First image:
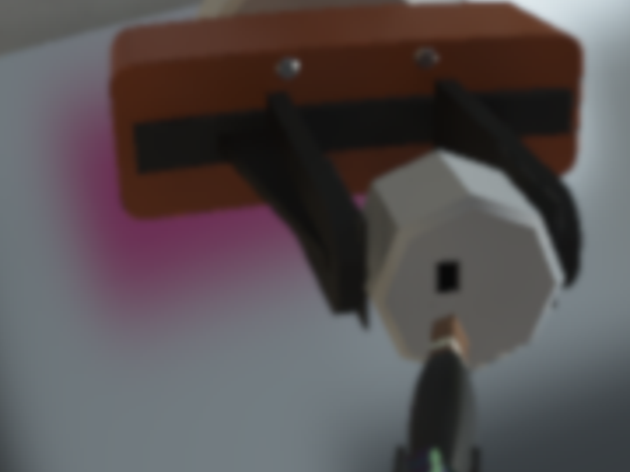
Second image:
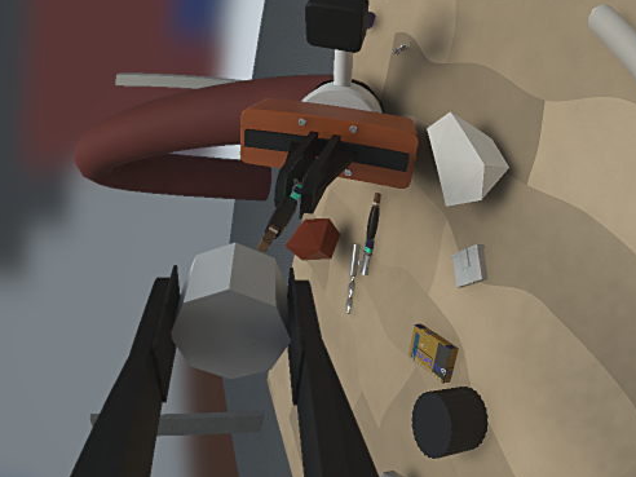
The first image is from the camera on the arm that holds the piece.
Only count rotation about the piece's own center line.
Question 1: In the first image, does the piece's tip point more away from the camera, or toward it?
Away
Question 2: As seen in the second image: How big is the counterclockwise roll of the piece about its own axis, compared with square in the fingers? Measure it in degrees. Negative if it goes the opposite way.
-23
